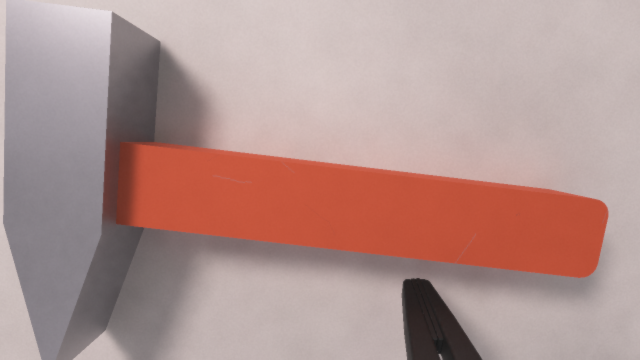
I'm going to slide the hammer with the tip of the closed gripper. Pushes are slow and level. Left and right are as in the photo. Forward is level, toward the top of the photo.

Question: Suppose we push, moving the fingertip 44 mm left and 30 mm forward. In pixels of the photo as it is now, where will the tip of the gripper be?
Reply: (284, 197)

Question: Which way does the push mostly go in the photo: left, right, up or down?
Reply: left

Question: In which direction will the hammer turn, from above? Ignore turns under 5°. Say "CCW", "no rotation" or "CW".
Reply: CCW
